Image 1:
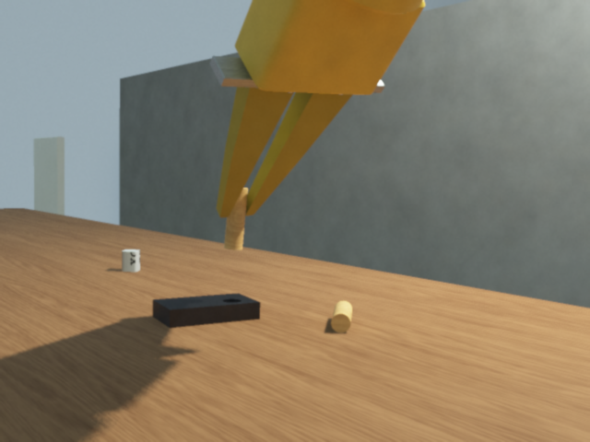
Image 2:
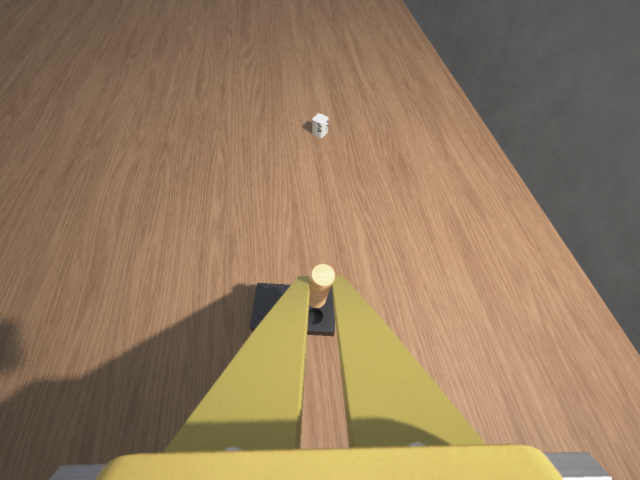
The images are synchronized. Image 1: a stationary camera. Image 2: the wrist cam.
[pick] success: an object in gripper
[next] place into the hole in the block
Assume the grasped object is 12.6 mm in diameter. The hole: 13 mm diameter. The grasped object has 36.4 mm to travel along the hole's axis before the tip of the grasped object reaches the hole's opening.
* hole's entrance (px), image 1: (232, 300)
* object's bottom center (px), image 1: (233, 248)
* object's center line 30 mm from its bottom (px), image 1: (237, 205)
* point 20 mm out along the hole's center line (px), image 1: (232, 272)
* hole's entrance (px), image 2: (314, 316)
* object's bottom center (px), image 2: (316, 298)
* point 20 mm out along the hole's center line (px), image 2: (315, 307)
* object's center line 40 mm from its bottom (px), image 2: (322, 276)
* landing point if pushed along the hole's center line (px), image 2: (314, 315)
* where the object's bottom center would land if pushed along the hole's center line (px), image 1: (232, 300)
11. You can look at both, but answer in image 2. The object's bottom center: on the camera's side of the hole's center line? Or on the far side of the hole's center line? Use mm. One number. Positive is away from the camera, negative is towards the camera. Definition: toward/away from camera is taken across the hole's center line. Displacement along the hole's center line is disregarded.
0
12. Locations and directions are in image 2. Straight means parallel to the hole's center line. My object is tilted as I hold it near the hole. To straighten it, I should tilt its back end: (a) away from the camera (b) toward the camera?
a
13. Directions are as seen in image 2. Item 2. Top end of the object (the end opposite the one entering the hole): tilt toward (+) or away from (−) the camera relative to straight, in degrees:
3°
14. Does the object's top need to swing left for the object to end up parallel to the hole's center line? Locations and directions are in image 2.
yes
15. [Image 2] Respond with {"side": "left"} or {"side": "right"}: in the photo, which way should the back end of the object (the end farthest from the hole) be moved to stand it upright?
{"side": "left"}
